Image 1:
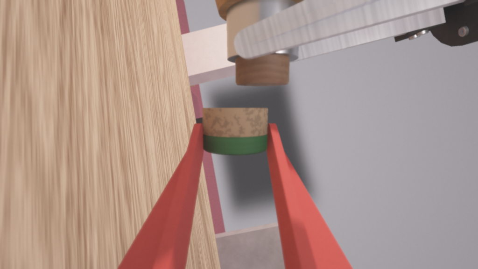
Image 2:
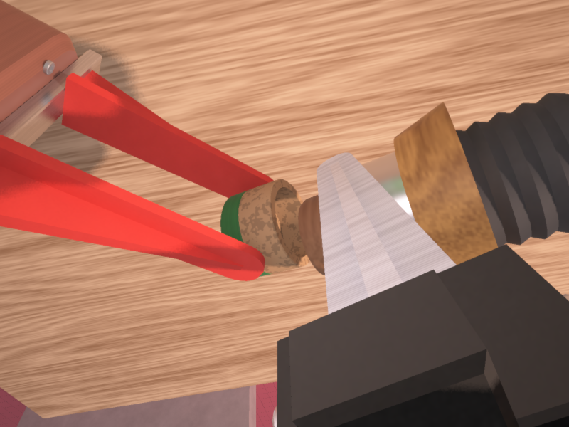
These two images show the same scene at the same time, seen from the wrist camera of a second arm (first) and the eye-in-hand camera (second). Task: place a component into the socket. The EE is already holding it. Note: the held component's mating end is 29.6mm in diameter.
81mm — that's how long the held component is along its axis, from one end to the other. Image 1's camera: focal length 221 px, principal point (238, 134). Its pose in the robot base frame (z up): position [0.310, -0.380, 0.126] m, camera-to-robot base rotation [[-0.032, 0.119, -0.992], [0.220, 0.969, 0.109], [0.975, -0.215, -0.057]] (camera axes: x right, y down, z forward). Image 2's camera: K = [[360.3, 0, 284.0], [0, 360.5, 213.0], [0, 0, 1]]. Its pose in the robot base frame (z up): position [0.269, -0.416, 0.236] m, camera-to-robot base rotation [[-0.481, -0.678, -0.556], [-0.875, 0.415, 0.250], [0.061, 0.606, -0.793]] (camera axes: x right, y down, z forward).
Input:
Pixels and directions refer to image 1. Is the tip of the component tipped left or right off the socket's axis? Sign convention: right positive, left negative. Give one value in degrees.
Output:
0.3
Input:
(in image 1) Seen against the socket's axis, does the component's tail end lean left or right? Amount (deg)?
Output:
0.3 deg left
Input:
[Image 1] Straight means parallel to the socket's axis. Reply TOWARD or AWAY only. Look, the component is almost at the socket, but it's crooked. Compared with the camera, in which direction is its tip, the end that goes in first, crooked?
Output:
AWAY
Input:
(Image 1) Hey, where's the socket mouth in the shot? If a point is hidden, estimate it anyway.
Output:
(235, 107)
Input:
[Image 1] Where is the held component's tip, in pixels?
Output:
(261, 84)
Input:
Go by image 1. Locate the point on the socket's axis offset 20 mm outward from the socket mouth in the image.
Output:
(235, 72)
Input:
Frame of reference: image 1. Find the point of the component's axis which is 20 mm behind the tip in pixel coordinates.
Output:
(262, 47)
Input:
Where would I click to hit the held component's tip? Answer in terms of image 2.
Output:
(317, 237)
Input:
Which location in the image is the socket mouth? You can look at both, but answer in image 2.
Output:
(293, 221)
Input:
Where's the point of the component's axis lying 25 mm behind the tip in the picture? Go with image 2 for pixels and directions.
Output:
(383, 217)
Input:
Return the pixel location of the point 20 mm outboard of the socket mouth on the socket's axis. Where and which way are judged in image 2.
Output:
(338, 208)
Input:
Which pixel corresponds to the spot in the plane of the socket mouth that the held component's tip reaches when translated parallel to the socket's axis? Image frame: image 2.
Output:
(286, 246)
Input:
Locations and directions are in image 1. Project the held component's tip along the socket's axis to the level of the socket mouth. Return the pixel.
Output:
(261, 107)
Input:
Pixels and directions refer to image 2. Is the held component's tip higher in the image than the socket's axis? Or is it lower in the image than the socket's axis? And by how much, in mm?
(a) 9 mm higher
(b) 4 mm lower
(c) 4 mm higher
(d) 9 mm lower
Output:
d
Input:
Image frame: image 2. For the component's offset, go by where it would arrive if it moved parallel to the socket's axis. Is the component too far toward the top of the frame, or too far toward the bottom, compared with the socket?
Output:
Too far toward the bottom
